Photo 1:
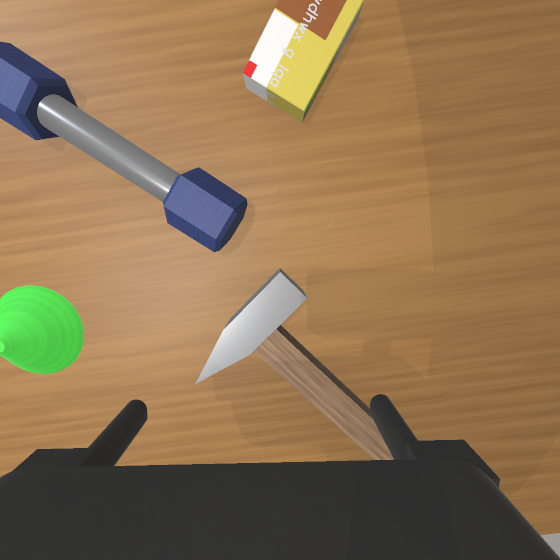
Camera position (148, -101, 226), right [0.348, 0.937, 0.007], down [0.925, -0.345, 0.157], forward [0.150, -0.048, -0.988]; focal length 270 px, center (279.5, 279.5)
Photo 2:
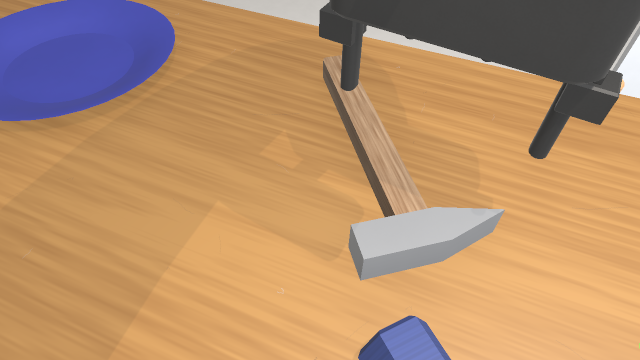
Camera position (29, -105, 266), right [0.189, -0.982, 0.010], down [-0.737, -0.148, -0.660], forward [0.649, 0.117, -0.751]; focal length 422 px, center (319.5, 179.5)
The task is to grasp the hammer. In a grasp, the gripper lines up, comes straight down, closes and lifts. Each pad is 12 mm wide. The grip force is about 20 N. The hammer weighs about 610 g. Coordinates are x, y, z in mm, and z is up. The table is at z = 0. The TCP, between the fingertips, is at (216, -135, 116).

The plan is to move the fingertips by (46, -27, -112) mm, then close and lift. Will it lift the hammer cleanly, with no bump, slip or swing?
No.

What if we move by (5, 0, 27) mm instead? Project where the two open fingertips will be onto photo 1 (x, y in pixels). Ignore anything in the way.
(117, 472) and (399, 466)

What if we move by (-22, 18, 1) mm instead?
(164, 353) and (395, 348)
